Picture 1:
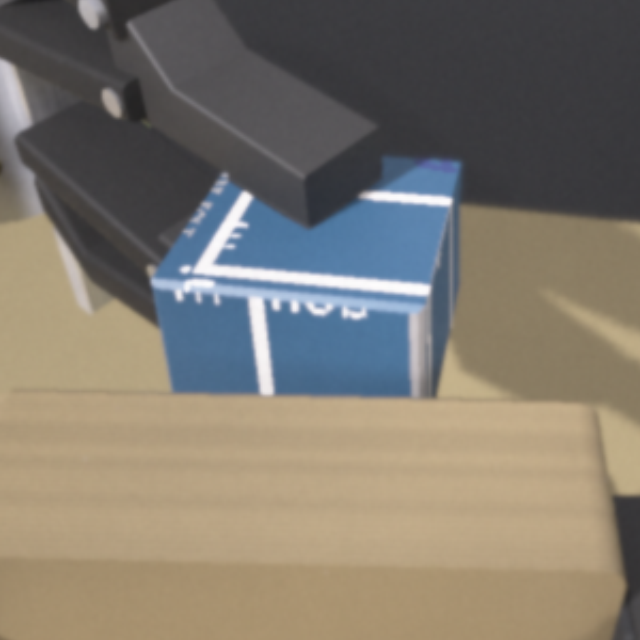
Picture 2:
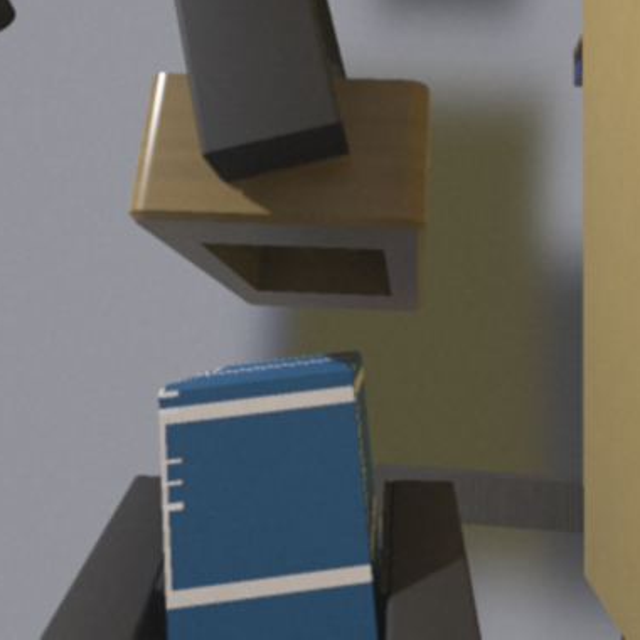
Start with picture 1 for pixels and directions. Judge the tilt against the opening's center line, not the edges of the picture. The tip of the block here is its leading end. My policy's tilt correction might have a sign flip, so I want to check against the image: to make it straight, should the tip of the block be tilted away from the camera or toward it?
The tip should be tilted away from the camera.
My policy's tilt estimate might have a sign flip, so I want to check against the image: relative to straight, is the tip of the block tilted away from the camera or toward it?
The tip is tilted toward the camera.
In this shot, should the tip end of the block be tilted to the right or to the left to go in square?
It should be tilted to the right.
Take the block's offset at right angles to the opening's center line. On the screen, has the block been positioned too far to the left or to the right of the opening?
It has been positioned too far to the left.
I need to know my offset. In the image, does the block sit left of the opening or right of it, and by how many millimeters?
Left of it, 0.9 mm
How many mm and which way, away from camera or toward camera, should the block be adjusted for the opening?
3.4 mm away from the camera.
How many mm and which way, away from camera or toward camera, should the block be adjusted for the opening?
3.4 mm away from the camera.
